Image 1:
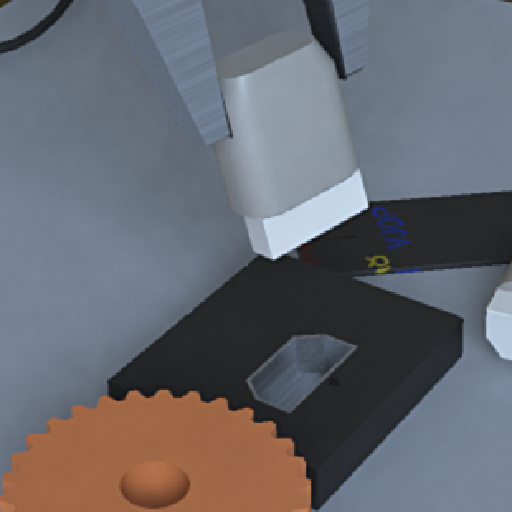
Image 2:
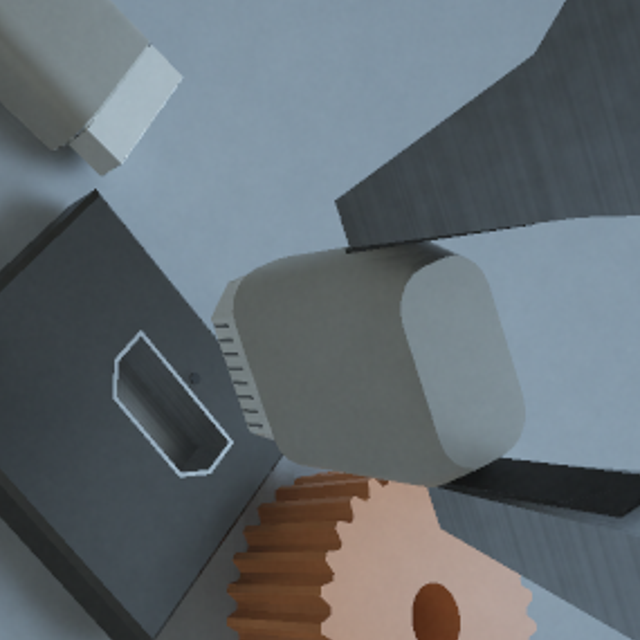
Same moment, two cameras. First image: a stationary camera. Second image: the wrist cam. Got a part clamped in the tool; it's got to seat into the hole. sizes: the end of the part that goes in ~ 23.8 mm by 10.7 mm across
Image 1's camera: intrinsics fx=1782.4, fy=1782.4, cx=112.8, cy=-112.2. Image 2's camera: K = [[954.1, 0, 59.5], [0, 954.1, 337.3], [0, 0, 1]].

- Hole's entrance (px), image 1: (297, 368)
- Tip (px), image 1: (305, 227)
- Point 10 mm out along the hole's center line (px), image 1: (296, 325)
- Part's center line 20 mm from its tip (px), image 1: (281, 134)
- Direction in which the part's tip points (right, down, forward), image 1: [0.25, 0.94, 0.24]
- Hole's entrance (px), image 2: (167, 412)
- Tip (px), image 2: (260, 360)
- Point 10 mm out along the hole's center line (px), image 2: (205, 403)
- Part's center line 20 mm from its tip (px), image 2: (356, 361)
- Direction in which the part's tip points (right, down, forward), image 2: [-0.37, 0.02, 0.93]
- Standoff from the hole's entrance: 28.8 mm
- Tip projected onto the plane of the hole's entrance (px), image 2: (142, 393)
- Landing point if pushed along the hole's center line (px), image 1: (306, 352)
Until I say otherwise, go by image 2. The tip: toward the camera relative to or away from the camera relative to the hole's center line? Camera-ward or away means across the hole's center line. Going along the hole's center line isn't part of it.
Toward
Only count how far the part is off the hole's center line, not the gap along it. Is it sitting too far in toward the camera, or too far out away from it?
Too far in toward the camera
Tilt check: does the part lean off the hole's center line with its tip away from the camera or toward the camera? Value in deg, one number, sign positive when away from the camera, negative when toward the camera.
+10.2
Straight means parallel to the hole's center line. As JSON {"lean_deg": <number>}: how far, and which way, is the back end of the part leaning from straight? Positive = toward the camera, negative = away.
{"lean_deg": 10.2}
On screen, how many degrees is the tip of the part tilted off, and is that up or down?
8.9°, up
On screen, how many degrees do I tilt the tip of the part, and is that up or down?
8.9°, down
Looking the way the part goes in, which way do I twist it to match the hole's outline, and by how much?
Counterclockwise, 20.0°
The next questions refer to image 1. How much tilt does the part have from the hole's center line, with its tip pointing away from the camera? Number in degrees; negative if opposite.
-4.9
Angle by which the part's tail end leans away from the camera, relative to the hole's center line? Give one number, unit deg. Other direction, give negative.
+4.9
